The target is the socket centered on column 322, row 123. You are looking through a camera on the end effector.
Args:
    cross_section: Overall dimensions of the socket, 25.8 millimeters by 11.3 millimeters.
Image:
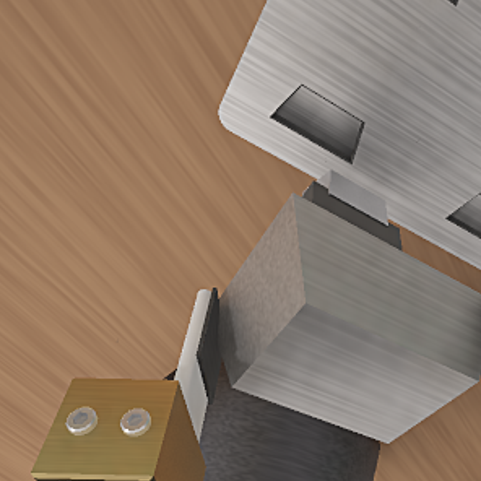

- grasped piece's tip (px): [348, 196]
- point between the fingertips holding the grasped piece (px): [351, 316]
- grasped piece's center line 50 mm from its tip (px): [352, 331]
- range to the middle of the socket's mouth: 15.0 cm
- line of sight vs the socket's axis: 19°
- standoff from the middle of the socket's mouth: 12.3 mm
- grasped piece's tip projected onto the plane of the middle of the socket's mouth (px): [347, 177]
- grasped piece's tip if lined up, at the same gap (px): [321, 139]
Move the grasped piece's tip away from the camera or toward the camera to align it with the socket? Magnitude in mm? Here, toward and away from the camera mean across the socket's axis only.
toward, 16.1 mm
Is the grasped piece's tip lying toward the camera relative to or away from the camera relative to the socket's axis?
away
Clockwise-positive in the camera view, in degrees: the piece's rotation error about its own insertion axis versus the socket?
2°
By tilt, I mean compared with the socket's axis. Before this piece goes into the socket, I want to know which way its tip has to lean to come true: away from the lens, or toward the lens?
Away from the lens
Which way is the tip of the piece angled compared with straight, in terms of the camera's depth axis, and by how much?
Toward the camera, 7°
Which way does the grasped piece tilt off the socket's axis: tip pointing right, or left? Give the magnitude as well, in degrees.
0°
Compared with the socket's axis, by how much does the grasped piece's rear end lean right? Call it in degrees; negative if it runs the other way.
0
